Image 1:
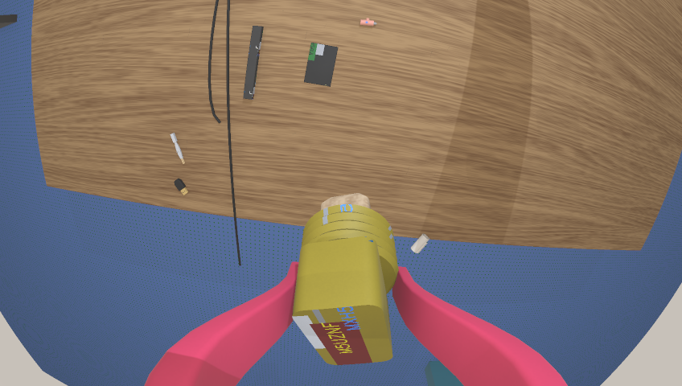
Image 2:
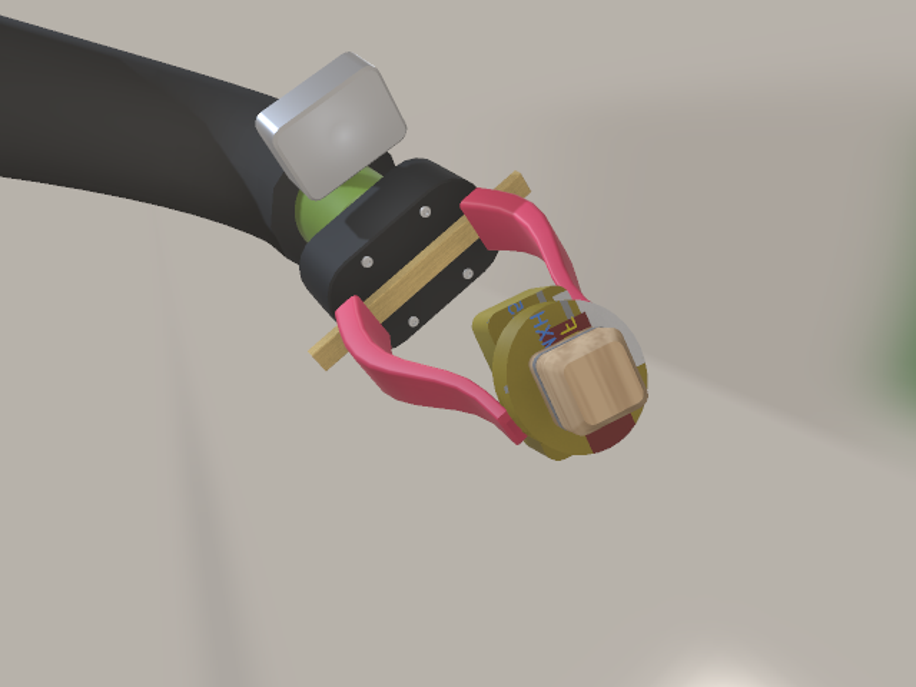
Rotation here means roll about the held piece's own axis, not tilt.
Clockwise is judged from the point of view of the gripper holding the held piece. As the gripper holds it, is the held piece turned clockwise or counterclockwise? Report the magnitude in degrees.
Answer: counterclockwise, 16°
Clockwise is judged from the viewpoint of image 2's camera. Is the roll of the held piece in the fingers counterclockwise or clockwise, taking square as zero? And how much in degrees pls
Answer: clockwise, 16°
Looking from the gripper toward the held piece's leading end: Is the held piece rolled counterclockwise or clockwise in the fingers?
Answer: counterclockwise
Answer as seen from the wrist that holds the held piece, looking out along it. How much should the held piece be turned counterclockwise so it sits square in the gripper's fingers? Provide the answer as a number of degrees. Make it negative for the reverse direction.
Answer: -16
